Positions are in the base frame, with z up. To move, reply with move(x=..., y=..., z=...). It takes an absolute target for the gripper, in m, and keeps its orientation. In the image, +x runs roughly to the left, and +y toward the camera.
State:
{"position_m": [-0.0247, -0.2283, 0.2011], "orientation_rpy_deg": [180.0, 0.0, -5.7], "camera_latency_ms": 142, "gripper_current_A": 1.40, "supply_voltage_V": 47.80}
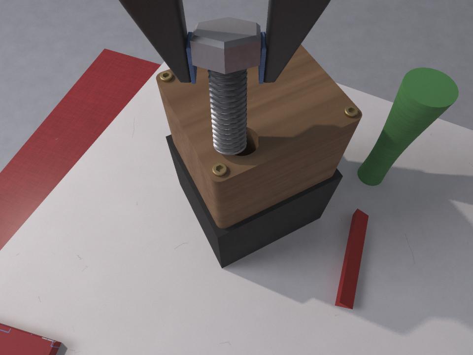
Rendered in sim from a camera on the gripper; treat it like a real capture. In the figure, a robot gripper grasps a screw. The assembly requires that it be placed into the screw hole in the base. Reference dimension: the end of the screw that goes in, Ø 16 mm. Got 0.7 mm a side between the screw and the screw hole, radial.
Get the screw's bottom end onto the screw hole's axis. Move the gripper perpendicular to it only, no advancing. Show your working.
Now at [-0.0247, -0.2283, 0.2011]
Move by [-0.0057, -0.0038, 0.0000]
x: -0.0247 - 0.0057 = -0.0304
y: -0.2283 - 0.0038 = -0.2321
z: 0.2011 + 0.0000 = 0.2011
So: move(x=-0.0304, y=-0.2321, z=0.2011)

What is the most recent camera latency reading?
142 ms
